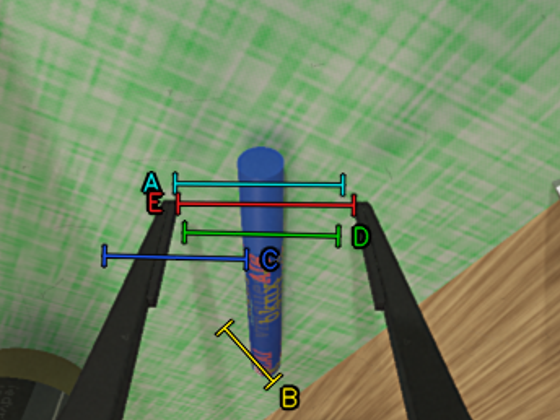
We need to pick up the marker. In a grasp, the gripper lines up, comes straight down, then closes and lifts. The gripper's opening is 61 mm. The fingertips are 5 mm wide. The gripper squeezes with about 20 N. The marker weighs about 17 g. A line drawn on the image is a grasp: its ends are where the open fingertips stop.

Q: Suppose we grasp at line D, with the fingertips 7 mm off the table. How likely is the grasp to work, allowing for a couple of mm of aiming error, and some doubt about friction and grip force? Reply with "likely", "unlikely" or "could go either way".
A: likely
